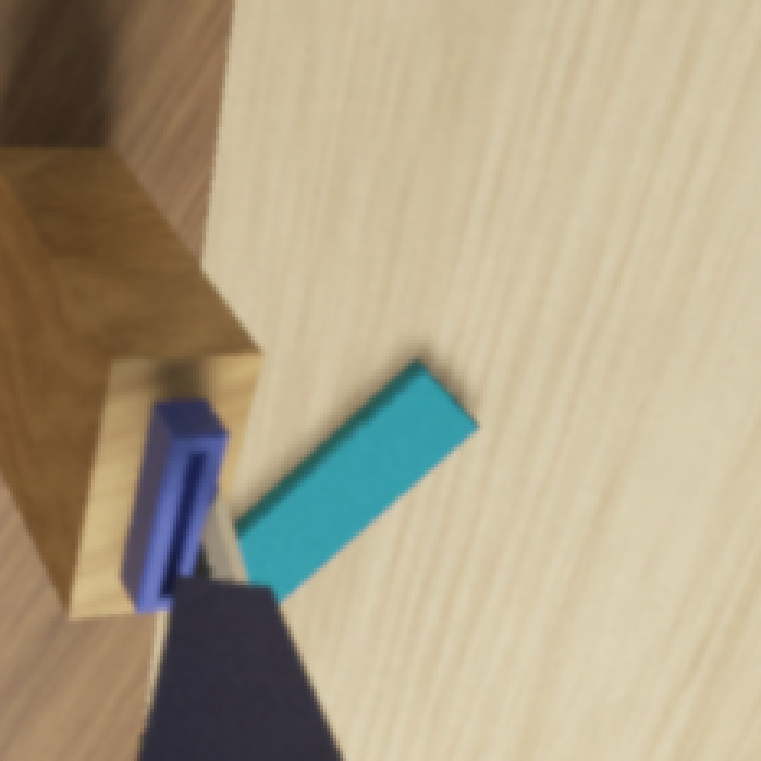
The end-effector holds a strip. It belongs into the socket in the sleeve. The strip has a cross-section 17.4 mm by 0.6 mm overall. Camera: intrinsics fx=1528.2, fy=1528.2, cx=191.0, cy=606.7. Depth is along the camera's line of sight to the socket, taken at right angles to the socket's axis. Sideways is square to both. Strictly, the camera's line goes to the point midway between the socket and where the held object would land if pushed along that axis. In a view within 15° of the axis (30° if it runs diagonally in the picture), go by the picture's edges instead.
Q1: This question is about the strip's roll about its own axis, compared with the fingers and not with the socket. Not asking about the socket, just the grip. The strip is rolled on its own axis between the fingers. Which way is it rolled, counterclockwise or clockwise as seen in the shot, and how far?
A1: Counterclockwise, 25°
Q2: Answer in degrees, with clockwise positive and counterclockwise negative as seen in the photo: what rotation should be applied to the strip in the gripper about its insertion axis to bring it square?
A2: +25°
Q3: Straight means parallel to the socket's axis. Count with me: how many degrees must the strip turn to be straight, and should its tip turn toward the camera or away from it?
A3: 19 degrees, toward the camera.
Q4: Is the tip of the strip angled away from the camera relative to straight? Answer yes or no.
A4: yes
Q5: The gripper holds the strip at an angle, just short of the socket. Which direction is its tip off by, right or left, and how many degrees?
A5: Right, 25 degrees
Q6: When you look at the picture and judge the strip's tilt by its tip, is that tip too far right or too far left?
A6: The tip is too far right.
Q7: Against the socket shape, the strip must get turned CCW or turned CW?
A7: CW
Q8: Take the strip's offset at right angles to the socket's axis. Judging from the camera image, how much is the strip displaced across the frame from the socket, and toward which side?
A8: 3.4 mm toward the right
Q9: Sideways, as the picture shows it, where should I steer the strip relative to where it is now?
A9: Further left
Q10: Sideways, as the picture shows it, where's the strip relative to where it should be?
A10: Too far right
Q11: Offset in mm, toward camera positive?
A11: -3.5 mm
